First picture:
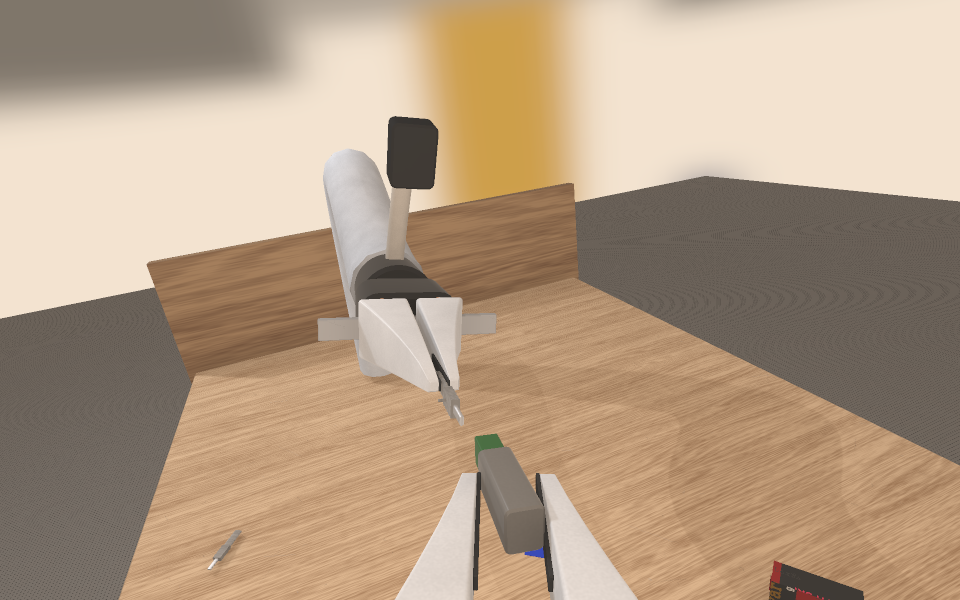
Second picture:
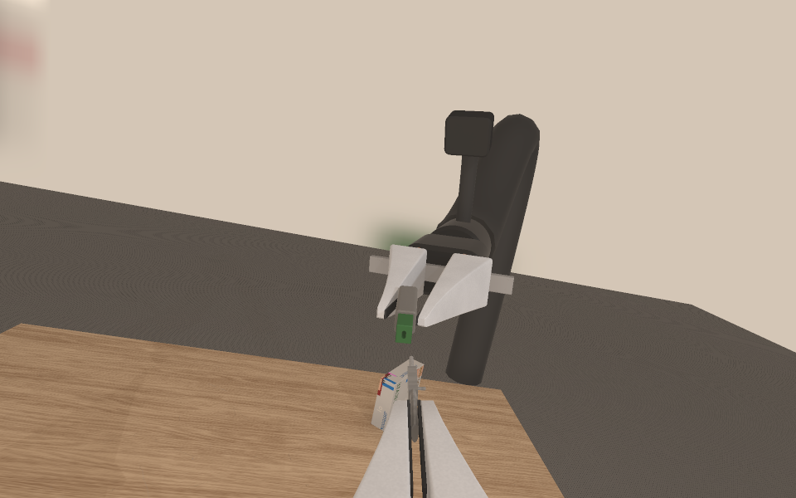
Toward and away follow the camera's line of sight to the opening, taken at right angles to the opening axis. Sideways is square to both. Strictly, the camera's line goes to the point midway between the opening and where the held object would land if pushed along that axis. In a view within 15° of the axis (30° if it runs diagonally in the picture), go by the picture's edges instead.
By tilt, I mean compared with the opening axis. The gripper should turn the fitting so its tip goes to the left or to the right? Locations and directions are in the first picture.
So the tip goes to the left.
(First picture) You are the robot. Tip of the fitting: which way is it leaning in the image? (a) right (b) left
a
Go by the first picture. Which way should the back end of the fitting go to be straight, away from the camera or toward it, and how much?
Away from the camera, 2.4 degrees.
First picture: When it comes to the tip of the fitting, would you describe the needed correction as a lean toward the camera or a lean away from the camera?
Toward
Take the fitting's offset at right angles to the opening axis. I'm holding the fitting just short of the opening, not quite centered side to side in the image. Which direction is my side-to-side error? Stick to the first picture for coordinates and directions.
Leftward.
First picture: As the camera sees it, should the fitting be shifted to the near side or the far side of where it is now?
the far side
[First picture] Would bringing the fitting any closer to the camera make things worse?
Yes
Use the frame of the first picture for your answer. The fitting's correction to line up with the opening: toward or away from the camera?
Away
